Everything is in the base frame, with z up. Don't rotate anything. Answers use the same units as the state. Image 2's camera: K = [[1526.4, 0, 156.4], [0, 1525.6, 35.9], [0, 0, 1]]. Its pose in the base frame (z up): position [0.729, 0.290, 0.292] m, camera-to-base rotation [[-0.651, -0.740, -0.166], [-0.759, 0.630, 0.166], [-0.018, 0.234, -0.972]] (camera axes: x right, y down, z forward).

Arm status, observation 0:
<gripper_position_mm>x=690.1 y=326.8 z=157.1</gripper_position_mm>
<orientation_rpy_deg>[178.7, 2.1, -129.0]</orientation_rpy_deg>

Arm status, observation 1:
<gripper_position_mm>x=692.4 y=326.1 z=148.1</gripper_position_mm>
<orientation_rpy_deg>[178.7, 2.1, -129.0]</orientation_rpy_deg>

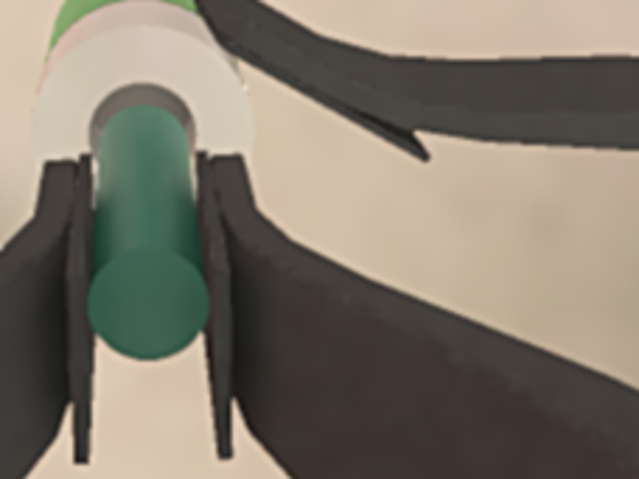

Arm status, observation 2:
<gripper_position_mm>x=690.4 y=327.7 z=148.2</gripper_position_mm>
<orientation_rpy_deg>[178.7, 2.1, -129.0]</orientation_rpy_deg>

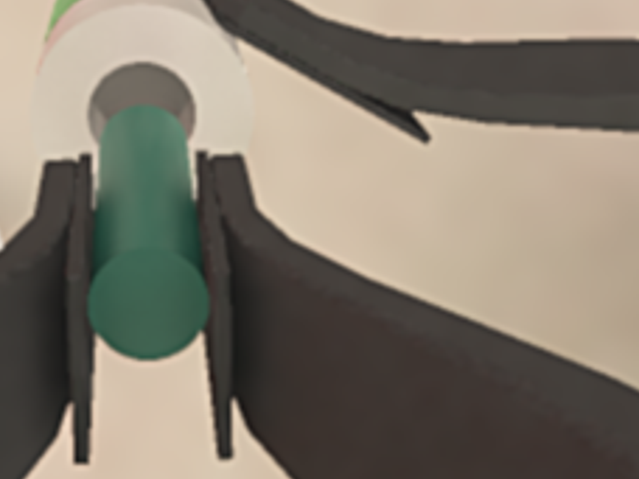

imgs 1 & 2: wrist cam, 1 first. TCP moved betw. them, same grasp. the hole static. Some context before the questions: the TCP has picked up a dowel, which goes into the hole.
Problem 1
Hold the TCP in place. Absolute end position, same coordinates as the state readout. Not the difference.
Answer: x=690.4 y=327.7 z=148.2
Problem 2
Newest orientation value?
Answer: [178.7, 2.1, -129.0]
